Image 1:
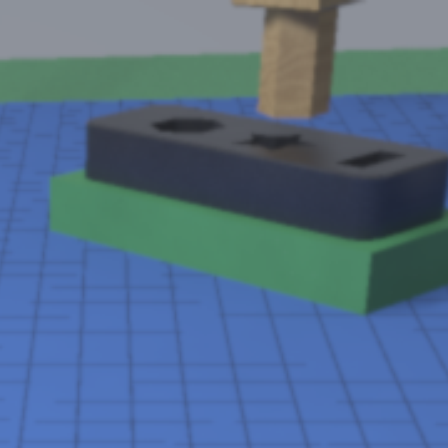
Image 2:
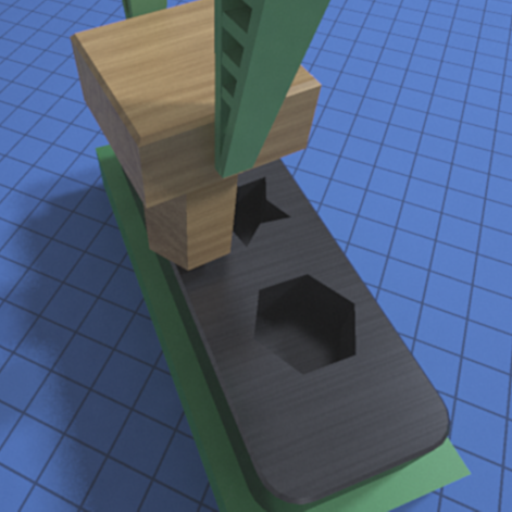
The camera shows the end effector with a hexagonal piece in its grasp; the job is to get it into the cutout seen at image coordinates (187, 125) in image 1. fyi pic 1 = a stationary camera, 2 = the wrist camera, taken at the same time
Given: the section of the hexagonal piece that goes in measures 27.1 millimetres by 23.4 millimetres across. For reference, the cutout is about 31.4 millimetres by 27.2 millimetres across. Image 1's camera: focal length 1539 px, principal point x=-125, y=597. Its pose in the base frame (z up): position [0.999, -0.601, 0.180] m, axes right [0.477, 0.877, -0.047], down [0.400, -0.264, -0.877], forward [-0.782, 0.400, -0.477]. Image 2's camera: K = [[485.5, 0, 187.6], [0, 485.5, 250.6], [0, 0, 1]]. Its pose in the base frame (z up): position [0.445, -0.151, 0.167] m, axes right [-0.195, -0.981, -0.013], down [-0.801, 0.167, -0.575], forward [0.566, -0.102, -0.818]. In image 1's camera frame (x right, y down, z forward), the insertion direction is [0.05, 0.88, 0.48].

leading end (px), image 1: x=293, y=111
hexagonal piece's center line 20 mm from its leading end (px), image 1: x=297, y=58
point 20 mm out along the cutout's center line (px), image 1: x=190, y=73
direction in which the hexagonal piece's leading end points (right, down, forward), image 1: [0.05, 0.88, 0.48]
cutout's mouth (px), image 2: x=305, y=321
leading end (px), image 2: x=191, y=232
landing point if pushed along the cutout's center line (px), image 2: x=191, y=245
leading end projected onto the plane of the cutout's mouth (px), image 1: x=291, y=129

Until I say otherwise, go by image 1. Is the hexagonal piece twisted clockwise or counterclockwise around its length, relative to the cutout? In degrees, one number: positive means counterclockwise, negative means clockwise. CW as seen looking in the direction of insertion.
6

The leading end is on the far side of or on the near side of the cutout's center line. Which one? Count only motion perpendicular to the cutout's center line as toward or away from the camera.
near side

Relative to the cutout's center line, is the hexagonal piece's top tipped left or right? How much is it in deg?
0 degrees
